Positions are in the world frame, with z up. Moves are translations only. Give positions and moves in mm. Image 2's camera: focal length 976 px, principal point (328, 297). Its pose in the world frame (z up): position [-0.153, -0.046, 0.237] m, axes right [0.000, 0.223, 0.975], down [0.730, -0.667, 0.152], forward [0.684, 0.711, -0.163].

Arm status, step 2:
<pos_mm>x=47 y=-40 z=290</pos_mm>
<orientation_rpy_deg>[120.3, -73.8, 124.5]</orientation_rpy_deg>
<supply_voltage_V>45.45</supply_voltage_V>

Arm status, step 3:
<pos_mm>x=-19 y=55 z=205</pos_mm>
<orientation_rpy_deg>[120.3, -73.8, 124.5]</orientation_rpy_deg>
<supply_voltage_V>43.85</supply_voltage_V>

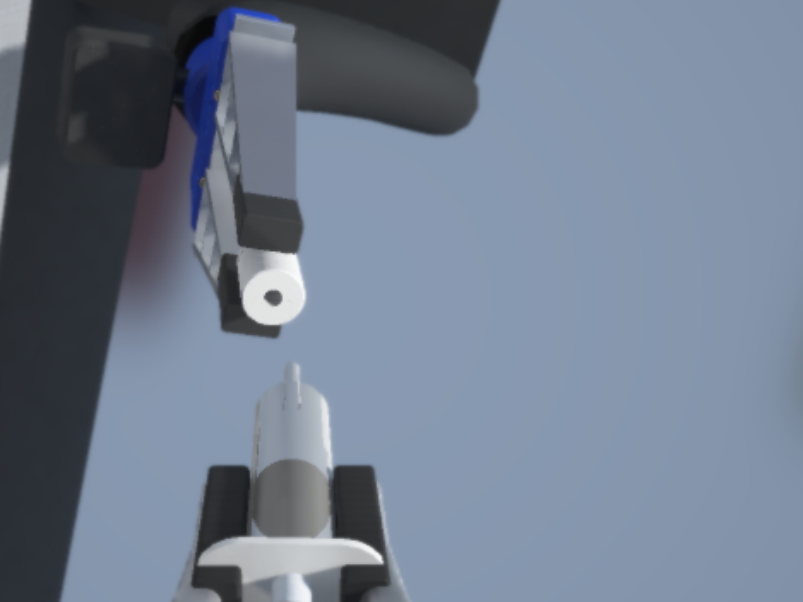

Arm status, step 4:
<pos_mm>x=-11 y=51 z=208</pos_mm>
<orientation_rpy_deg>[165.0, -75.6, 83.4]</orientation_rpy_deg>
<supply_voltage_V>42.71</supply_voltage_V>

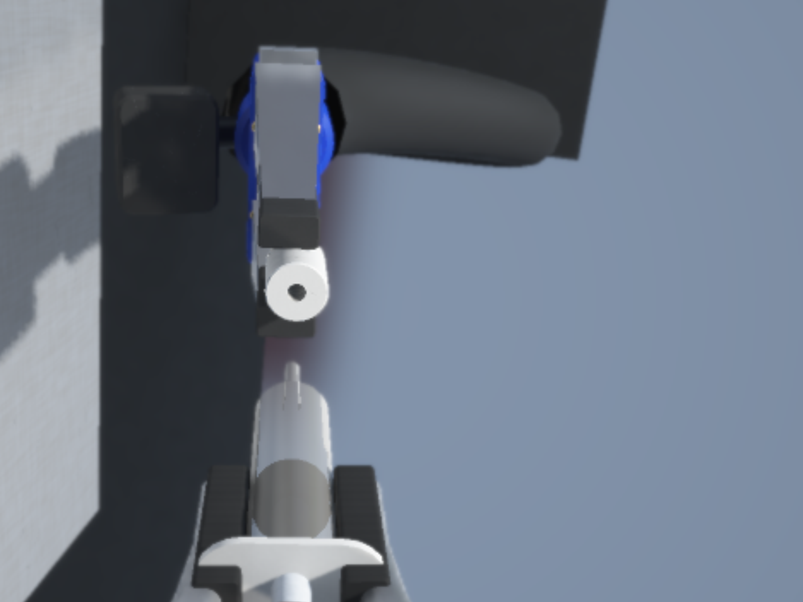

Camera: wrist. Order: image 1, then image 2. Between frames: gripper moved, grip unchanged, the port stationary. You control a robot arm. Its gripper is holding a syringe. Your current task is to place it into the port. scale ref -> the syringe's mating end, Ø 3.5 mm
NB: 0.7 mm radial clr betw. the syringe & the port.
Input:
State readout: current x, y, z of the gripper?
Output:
x=-11 y=51 z=208

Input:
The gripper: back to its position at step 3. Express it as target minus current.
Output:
x=-8 y=4 z=-3

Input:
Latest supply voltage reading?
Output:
42.71 V
